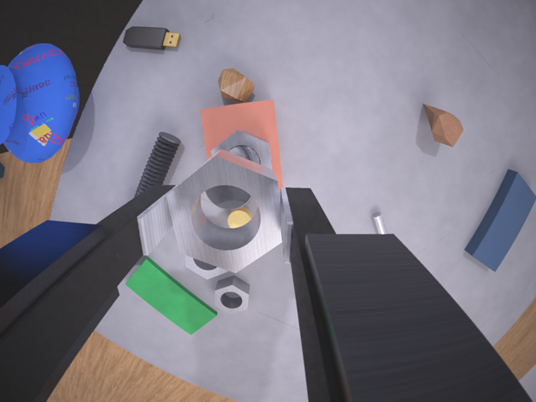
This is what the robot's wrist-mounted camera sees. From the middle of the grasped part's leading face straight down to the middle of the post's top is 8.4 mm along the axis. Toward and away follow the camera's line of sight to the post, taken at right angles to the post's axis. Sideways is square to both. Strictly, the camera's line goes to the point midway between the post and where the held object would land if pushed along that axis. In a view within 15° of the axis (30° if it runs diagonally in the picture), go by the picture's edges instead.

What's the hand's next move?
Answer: Swing the grasped part's rear end 3.9 deg left and 2.2 deg away from the camera, pivoting on its leading end. Shift the grasped part 0.32 cm left and 0.35 cm towards the camera. Then slide it straight on.
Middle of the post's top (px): (228, 185)
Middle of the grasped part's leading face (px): (229, 201)
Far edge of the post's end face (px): (218, 206)
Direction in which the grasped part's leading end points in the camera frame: [-0.06, -0.30, 0.95]
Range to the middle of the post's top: 11.9 cm
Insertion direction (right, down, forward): [0.02, -0.30, 0.95]
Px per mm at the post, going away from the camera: 2.2
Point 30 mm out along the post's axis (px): (216, 207)
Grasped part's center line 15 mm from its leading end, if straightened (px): (223, 214)
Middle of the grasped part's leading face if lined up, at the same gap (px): (226, 190)
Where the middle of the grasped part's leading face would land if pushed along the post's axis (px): (231, 195)
